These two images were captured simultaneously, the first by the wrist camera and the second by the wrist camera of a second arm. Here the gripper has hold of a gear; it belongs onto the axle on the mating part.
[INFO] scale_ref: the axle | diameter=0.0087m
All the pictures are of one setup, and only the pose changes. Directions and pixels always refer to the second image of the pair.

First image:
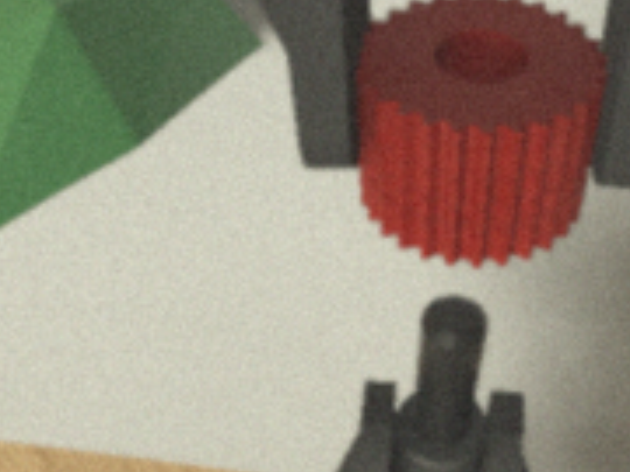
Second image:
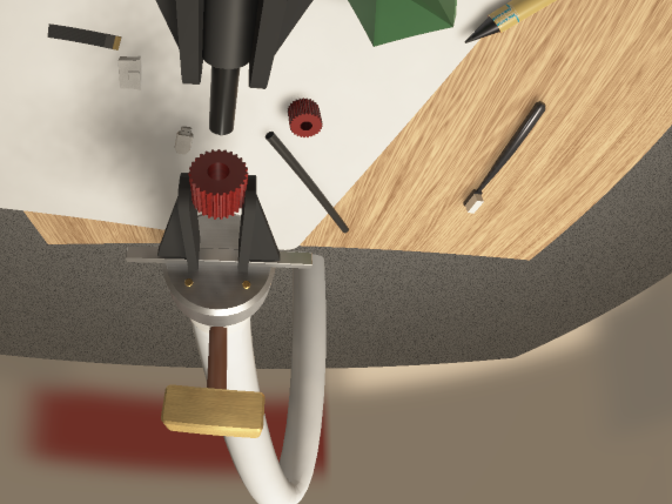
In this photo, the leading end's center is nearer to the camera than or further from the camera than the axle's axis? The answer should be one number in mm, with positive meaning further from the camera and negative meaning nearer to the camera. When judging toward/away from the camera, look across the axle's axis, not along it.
+1.5

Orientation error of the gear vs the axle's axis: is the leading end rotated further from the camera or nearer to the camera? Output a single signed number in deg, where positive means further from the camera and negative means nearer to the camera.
-5
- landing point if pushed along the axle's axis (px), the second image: (221, 127)

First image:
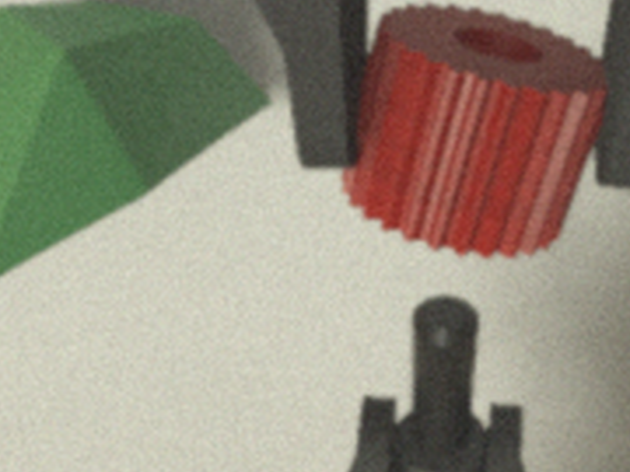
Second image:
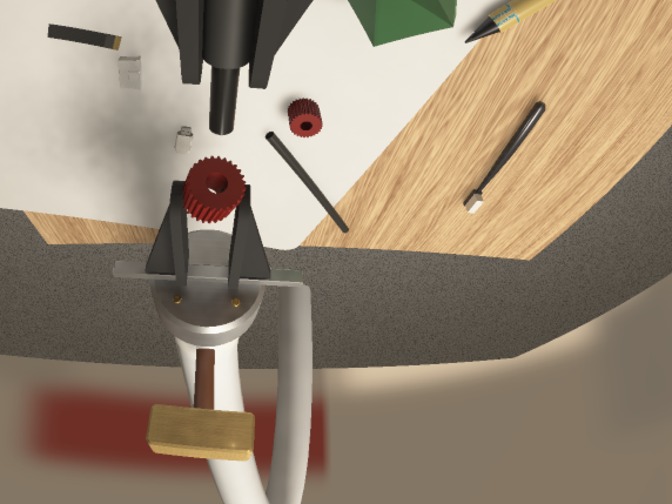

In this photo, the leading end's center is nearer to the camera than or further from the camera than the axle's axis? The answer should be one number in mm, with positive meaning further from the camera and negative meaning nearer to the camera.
-4.1

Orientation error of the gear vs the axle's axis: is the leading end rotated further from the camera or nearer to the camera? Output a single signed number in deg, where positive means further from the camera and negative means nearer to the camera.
-18
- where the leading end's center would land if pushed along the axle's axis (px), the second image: (219, 137)

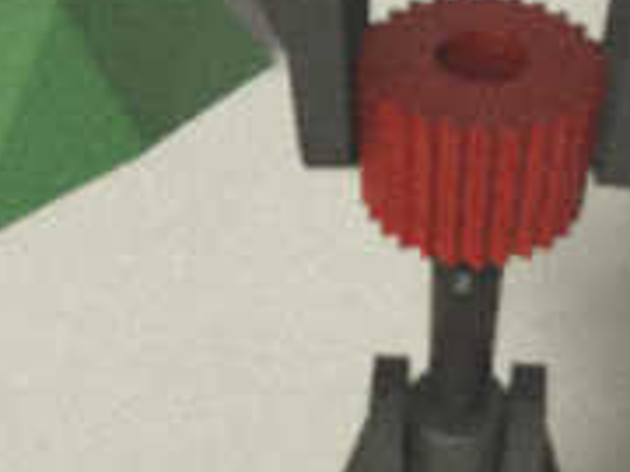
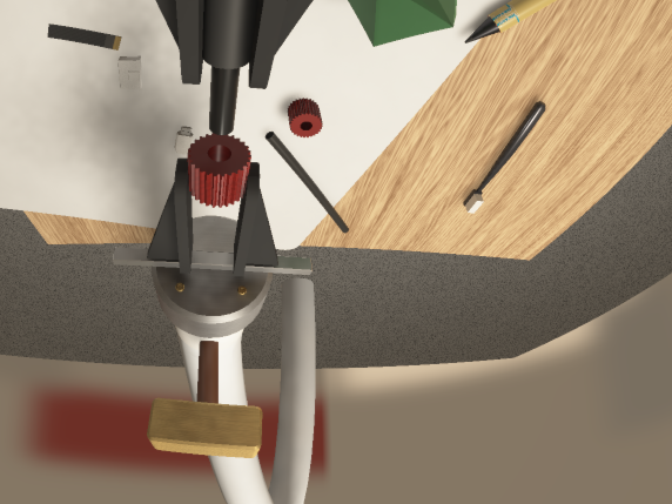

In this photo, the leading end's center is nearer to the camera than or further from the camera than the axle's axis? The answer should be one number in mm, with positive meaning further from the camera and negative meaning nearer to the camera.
-0.1

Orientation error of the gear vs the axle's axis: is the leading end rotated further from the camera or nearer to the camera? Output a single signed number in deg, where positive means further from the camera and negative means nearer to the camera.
0
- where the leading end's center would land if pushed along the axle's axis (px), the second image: (221, 130)
